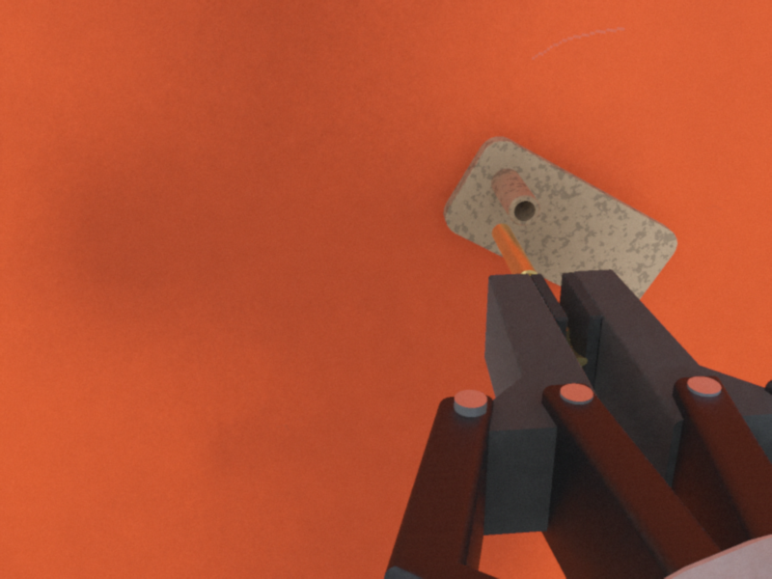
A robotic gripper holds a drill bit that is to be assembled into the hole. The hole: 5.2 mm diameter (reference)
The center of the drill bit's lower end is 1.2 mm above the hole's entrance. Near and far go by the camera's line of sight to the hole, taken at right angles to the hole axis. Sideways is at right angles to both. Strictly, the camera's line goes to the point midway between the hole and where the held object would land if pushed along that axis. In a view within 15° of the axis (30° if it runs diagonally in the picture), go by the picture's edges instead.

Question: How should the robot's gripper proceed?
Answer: Move the drill bit 0.0074 m right and 0.0009 m to the near side. Then guide it straight in.

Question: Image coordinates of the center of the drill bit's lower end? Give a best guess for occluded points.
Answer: (501, 231)

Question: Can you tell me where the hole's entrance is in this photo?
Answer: (524, 211)

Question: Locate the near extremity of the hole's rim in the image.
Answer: (519, 202)

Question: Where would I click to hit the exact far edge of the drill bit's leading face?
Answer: (504, 237)

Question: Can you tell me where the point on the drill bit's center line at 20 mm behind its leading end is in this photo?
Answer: (520, 266)

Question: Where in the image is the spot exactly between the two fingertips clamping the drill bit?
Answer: (547, 315)

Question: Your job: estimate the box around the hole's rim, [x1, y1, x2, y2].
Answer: [514, 200, 535, 221]

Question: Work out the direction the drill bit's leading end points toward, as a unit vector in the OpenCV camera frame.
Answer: [-0.09, -0.44, 0.89]

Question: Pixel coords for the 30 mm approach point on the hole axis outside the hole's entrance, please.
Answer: (558, 262)

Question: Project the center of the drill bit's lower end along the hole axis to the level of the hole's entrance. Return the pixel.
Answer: (500, 230)
